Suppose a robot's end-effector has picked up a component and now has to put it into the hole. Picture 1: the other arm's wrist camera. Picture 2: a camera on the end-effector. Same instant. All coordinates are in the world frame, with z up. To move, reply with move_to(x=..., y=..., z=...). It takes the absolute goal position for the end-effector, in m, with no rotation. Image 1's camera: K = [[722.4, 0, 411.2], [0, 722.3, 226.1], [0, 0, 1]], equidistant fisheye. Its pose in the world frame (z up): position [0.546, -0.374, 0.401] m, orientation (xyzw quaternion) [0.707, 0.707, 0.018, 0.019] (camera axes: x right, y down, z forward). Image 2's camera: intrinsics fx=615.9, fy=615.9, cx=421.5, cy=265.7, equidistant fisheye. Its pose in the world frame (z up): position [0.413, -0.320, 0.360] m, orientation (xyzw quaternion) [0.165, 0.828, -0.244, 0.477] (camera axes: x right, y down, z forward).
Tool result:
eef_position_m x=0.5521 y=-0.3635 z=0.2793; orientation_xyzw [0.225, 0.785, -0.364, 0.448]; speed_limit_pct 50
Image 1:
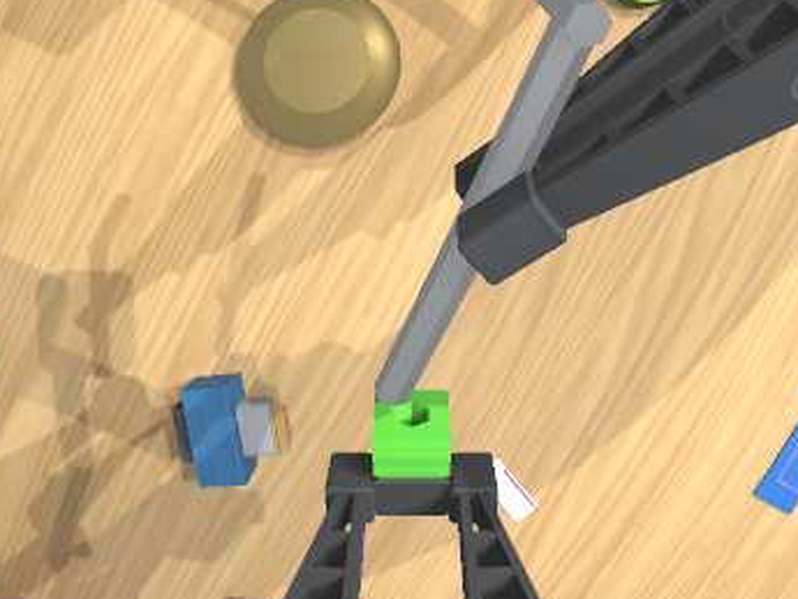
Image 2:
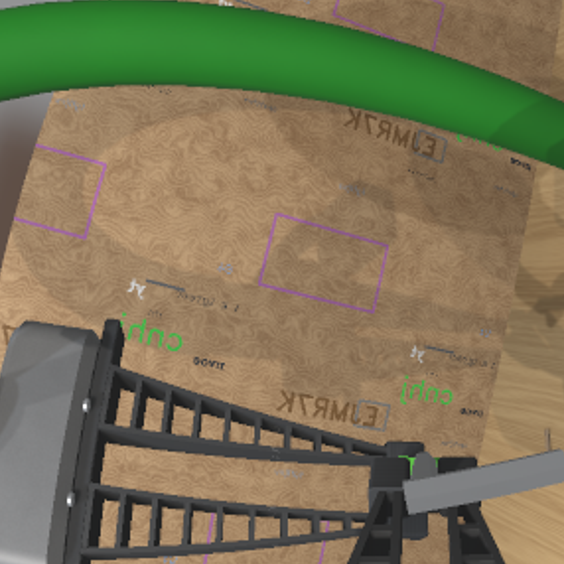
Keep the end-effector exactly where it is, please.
move_to(x=0.5521, y=-0.3635, z=0.2793)
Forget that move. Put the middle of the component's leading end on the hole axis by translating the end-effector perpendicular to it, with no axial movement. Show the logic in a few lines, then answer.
Now at x=0.5521 y=-0.3635 z=0.2793
Move by x=-0.0002 y=0.0044 z=-0.0004
x: 0.5521 - 0.0002 = 0.5519
y: -0.3635 + 0.0044 = -0.3591
z: 0.2793 - 0.0004 = 0.2789
So: move_to(x=0.5519, y=-0.3591, z=0.2789)
